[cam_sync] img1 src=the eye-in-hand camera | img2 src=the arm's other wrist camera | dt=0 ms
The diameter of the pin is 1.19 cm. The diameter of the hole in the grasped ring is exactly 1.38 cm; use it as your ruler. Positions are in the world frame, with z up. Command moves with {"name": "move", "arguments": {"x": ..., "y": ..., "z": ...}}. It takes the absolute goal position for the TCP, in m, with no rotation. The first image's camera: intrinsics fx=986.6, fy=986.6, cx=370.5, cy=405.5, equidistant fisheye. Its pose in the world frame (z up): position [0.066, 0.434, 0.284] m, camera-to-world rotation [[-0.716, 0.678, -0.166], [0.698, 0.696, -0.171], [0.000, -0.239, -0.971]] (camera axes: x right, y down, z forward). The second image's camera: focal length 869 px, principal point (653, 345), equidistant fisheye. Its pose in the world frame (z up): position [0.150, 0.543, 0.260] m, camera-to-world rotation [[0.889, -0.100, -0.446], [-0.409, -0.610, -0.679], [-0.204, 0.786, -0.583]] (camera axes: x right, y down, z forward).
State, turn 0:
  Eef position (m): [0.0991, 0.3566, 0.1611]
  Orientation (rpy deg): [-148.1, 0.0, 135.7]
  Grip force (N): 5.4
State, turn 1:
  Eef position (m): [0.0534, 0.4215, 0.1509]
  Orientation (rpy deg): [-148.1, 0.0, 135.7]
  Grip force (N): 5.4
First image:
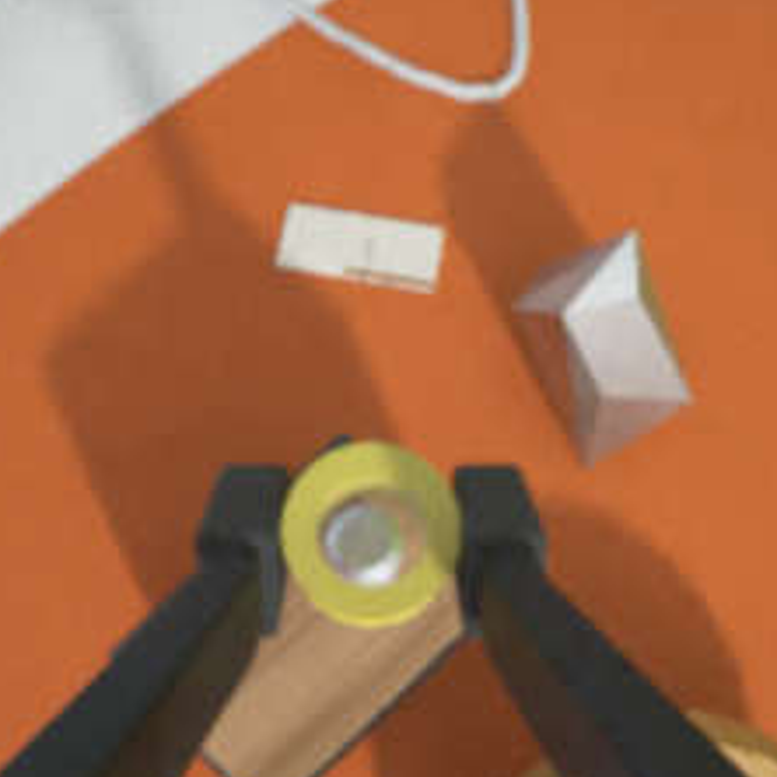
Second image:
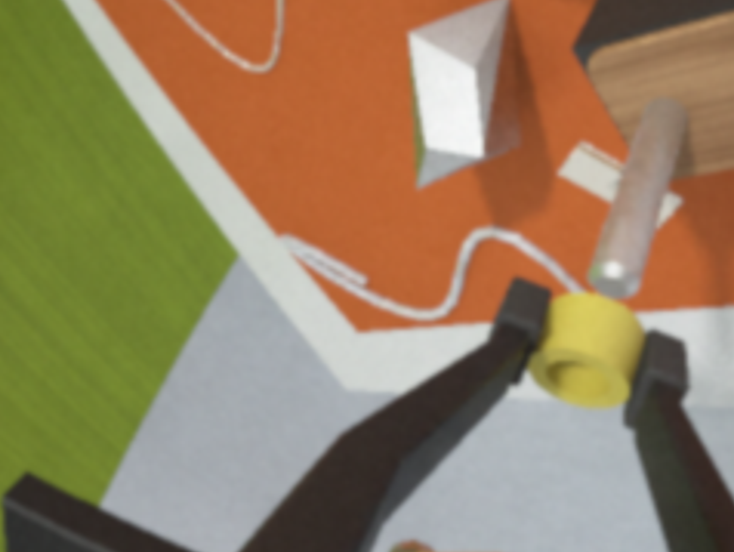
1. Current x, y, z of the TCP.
[0.0534, 0.4215, 0.1509]
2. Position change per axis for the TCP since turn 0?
[-0.0457, 0.0649, -0.0102]
